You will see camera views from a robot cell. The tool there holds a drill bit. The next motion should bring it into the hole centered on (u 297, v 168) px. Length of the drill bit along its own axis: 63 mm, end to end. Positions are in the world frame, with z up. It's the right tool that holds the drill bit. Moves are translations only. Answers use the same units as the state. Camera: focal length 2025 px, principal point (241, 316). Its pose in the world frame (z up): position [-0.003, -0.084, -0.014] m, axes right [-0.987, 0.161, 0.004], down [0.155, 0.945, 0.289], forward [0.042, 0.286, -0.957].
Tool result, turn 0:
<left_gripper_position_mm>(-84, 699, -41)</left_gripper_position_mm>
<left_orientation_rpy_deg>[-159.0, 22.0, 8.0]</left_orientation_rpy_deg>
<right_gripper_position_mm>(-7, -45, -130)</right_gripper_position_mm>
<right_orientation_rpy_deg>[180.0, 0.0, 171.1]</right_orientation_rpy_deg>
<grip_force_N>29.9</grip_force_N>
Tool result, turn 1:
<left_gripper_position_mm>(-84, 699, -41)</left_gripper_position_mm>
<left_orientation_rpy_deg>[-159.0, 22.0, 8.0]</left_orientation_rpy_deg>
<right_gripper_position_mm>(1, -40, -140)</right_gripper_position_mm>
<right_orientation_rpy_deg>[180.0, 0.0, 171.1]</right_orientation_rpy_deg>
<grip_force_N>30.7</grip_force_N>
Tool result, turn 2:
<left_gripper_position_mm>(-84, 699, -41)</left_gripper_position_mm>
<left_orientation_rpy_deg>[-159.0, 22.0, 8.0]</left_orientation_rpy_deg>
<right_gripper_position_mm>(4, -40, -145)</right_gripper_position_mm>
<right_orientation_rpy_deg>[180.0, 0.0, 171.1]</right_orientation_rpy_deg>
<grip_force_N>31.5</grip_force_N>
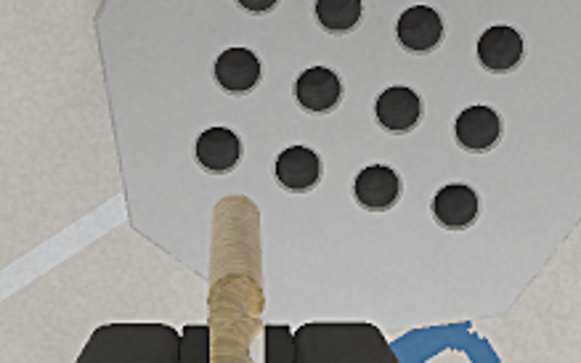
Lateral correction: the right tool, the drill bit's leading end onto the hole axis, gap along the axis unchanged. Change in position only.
(-6, 5, 0)
